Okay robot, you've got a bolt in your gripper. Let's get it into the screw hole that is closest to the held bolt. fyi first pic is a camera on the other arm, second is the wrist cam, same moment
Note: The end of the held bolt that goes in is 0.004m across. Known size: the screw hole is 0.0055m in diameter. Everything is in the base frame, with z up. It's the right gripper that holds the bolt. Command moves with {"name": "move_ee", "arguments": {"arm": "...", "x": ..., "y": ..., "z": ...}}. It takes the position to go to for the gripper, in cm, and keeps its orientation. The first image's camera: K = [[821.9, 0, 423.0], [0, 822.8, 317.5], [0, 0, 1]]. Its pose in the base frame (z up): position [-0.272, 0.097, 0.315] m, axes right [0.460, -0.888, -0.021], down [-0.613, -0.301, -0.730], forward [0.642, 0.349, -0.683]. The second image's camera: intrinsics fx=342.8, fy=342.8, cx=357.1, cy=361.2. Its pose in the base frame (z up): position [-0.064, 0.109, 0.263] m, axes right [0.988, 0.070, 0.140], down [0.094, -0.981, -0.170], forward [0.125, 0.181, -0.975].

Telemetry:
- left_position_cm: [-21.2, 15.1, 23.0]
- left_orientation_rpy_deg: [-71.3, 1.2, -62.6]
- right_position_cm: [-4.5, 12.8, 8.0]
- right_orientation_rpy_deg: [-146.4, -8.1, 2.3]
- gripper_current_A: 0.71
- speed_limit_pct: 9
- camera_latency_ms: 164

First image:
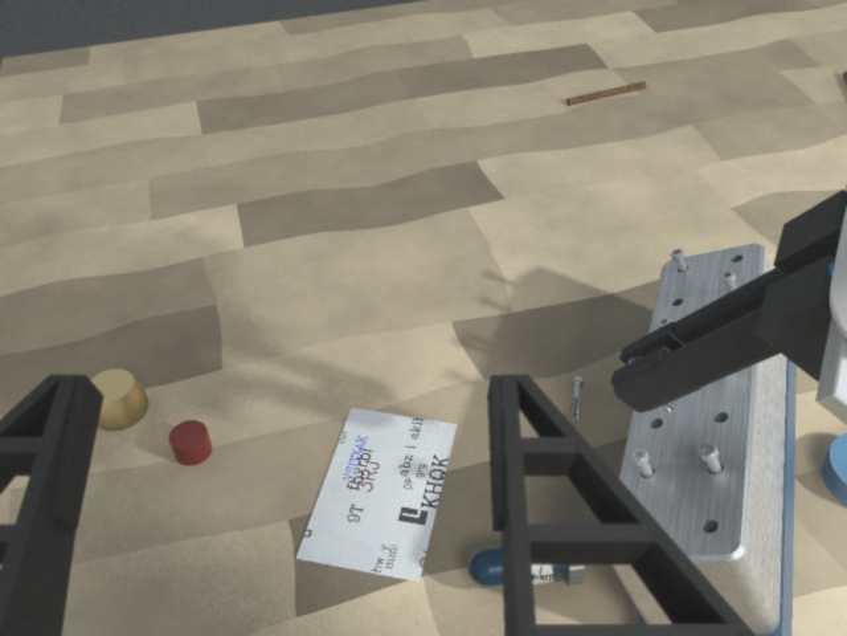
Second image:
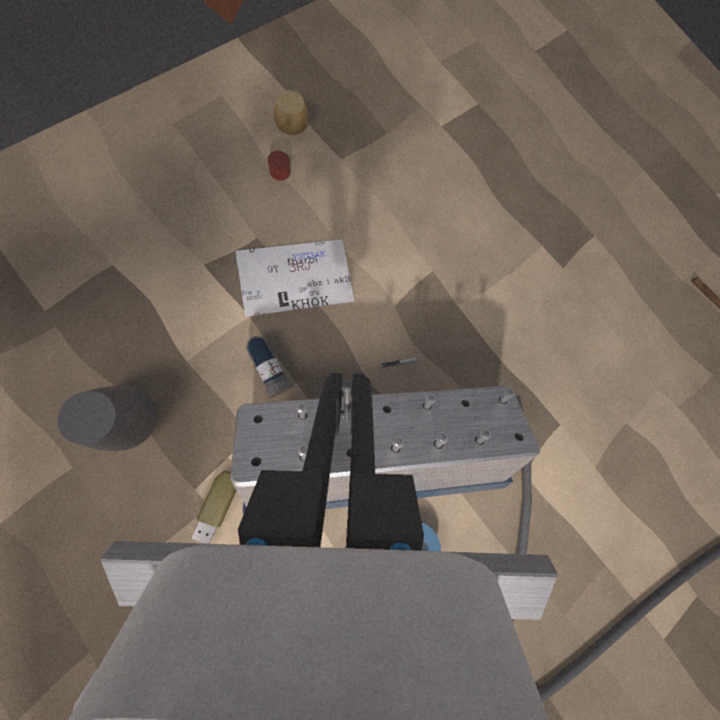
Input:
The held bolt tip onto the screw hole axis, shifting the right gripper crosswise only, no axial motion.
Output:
{"name": "move_ee", "arguments": {"arm": "right", "x": -4.5, "y": 13.5, "z": 7.6}}
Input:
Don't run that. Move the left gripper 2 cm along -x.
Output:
{"name": "move_ee", "arguments": {"arm": "left", "x": -23.2, "y": 15.1, "z": 23.0}}
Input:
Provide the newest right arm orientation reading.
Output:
[-146.4, -8.1, 2.3]
